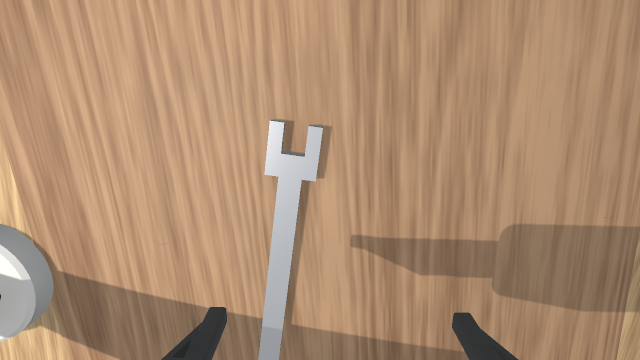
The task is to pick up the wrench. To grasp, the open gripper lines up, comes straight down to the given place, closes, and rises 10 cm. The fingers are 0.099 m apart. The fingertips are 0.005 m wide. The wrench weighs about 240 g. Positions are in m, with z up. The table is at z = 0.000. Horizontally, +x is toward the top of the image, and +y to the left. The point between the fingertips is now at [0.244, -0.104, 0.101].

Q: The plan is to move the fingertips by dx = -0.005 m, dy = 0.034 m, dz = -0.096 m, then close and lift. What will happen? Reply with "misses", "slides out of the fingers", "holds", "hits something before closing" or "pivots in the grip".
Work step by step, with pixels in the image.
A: Open fingertips: [214, 234] and [354, 237]
Their height above the table: 0.005 m
Way in: clear.
The fingers overlap it by 0.004 m from their tips.
Width at the pads: 0.015 m
Once gripped, the pads press on it about 5° from head-on.
Weight: about 240 g
Center of mass: [282, 242], 0.005 m horizontally from the middle of where it's gripped
The pads can hold that.
Answer: holds

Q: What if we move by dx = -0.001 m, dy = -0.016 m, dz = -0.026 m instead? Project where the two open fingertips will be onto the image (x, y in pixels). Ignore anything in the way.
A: [271, 285] and [464, 289]

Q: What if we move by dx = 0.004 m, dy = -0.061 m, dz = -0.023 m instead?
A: [360, 278] and [558, 283]

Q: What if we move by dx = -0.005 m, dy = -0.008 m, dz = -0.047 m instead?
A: [263, 270] and [435, 274]

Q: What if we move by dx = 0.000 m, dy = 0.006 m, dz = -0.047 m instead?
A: [237, 263] and [411, 267]
